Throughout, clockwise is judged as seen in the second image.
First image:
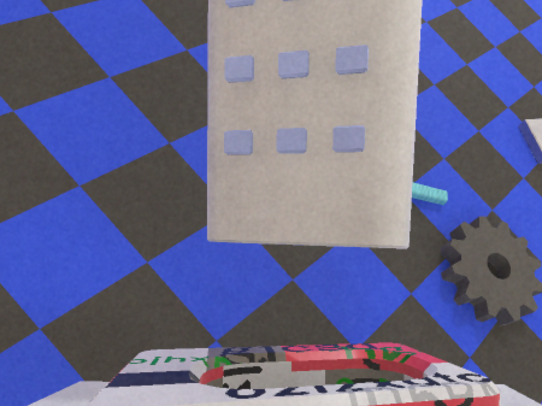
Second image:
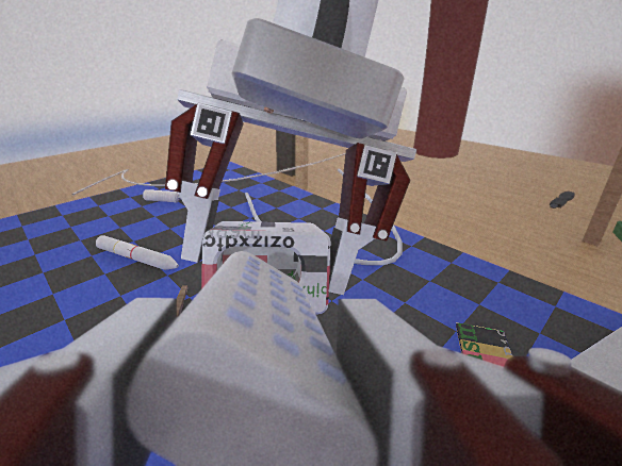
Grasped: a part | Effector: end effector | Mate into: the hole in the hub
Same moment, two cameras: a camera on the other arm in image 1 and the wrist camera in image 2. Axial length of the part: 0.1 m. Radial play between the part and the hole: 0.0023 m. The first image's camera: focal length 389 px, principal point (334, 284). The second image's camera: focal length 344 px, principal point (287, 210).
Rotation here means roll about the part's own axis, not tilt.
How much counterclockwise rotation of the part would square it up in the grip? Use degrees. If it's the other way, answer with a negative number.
30
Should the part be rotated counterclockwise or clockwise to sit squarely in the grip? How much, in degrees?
Counterclockwise, 30°
